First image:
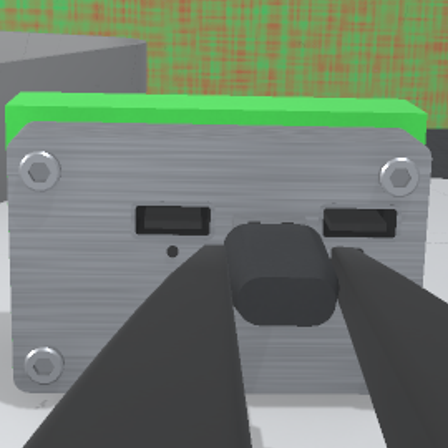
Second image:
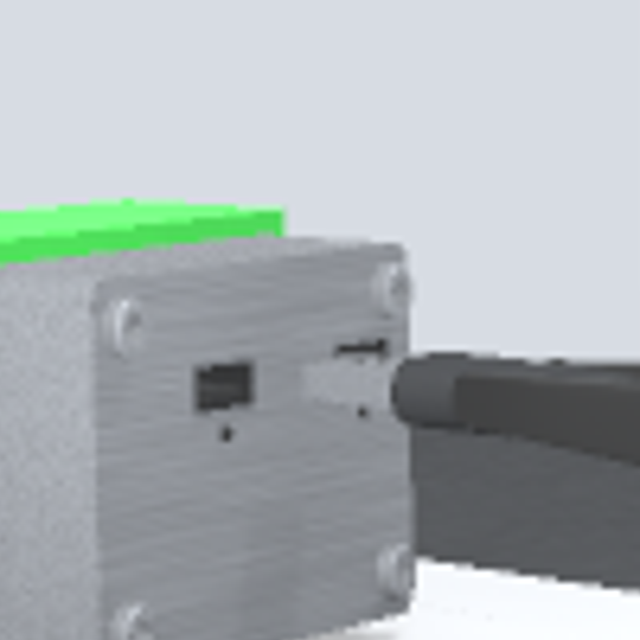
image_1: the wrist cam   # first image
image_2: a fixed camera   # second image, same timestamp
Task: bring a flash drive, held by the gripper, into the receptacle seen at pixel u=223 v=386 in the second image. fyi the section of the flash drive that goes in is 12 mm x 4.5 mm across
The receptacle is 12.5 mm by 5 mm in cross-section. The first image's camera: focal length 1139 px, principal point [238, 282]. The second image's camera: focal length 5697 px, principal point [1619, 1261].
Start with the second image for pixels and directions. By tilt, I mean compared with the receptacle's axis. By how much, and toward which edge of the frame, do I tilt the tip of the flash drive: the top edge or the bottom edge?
2° toward the bottom edge
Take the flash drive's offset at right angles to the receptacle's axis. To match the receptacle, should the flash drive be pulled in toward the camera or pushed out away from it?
Pulled in
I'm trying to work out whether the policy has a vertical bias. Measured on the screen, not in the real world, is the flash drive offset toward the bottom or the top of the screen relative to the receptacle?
Top
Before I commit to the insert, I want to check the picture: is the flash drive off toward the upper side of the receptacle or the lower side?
It's off toward the upper side in the picture.
